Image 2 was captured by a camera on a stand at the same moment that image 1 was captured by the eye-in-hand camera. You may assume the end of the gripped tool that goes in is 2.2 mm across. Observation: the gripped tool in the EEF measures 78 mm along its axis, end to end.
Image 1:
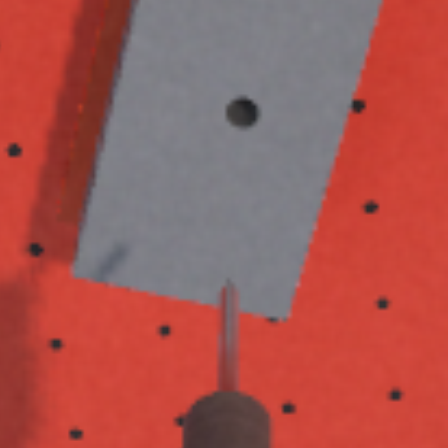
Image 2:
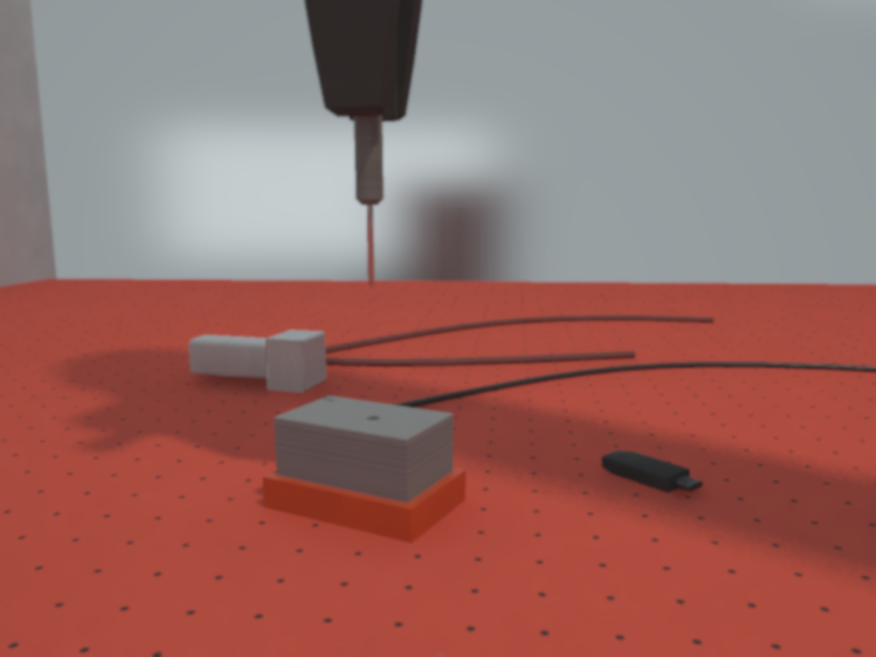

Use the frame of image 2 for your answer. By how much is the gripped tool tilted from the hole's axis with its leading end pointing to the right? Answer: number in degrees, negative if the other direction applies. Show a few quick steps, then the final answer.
Leading end at (371, 288)
50 mm back along its center line: (368, 129)
If it were straight, that would be at (368, 129)
The difference has a component of 0.0 px to the right
At about 3.21 px/mm, that's 0.0 / 3.21 = 0.0 mm
Its back end leans asin(0.0 / 50) = 0° that way
Final answer: 0

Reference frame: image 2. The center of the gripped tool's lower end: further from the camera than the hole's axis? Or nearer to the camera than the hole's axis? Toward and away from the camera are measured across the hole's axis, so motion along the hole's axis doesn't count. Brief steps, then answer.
Image 2: leading end at (371, 288), hole at (373, 418)
Image 1: leading end at (229, 280), hole at (242, 113)
Let g be the gap along the axis, d the offset away from image 2's camera, and s the offset to the right in image 2
s ≈ 0.3 mm
In image 2 it looks 41.7 mm out along the axis: 0.96 g + 0.28 d = 41.7
In image 1 it looks -1.6 mm across the axis (right is positive): -0.94 d - 0.33 s = -1.6
Solving: g = 43.0 mm, d = 1.6 mm
Final answer: Further

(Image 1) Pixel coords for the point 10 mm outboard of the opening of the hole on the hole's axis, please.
(242, 147)

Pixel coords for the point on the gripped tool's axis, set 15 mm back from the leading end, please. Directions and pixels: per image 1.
(228, 352)

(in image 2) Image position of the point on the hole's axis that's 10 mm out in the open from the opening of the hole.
(372, 388)

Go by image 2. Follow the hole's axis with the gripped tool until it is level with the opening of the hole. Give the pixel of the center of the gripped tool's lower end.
(373, 416)

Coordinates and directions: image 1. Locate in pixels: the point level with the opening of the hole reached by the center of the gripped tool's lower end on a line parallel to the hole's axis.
(231, 115)
